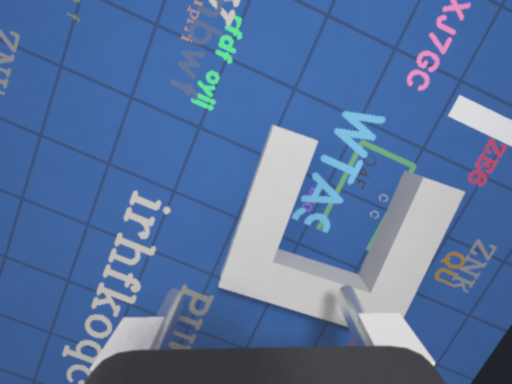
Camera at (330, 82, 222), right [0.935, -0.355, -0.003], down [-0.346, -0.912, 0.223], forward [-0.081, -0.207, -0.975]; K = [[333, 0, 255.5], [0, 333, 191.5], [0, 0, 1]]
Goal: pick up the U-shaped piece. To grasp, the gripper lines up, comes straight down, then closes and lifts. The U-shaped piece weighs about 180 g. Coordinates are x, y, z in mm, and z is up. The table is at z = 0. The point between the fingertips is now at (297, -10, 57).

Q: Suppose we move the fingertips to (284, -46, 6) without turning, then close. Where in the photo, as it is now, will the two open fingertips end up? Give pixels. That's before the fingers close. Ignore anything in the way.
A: (200, 309) and (318, 307)

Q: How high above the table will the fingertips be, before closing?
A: 6 mm

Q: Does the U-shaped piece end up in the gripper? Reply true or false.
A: false

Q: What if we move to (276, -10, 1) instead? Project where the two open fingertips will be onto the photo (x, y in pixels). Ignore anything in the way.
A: (173, 267) and (291, 264)

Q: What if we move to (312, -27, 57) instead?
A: (220, 317) and (373, 314)

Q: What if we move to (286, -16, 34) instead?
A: (178, 294) and (315, 292)

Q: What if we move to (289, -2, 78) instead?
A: (151, 315) and (327, 312)
